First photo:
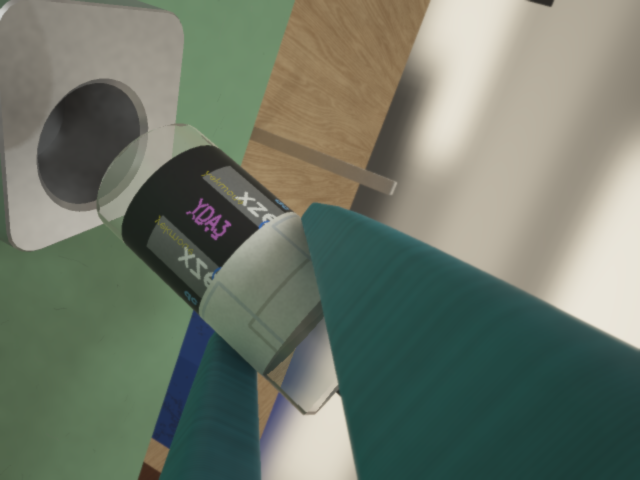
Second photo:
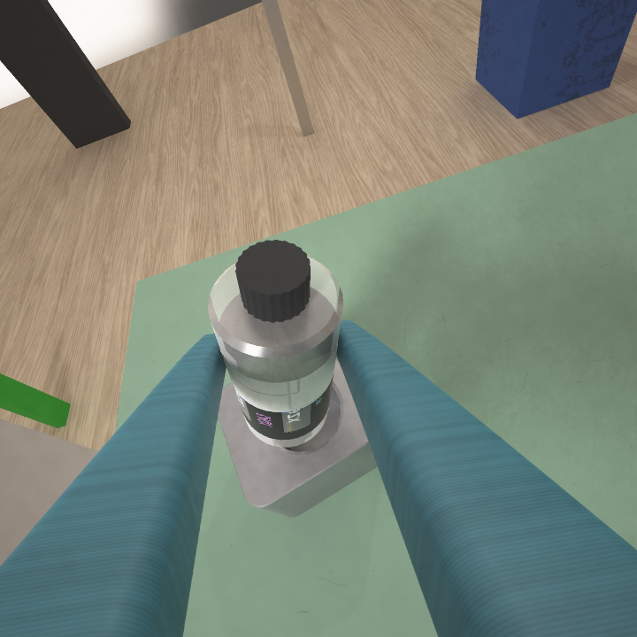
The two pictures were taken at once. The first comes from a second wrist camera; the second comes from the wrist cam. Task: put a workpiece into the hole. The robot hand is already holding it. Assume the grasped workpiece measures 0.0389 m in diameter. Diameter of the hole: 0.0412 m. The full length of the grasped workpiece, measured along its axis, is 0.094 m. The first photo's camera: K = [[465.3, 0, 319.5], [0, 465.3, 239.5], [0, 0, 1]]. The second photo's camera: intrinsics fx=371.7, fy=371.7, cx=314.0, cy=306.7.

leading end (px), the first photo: [149, 174]
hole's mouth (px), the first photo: [99, 148]
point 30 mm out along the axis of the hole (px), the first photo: [172, 181]
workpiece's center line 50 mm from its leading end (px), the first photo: [270, 283]
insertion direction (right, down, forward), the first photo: [-0.88, -0.39, 0.25]
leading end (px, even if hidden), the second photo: [286, 405]
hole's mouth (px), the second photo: [301, 410]
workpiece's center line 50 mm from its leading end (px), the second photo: [281, 351]
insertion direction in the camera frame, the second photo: [0.26, 0.55, 0.80]
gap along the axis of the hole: 26.2 mm
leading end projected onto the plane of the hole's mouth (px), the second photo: [302, 422]
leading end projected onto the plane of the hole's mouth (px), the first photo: [84, 144]
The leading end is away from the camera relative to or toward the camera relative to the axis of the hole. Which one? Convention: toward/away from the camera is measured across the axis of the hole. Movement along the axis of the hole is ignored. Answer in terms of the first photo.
toward
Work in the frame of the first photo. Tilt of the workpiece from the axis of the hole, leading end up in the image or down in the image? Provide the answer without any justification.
up
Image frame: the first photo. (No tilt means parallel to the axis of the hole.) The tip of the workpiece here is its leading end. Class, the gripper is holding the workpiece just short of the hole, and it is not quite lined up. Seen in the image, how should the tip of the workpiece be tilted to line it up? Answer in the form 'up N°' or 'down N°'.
down 16.1°
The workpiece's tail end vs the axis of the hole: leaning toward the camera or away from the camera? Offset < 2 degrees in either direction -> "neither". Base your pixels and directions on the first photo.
away
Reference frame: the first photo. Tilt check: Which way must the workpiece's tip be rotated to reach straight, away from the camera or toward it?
The tip must be rotated 3.1° away from the camera.
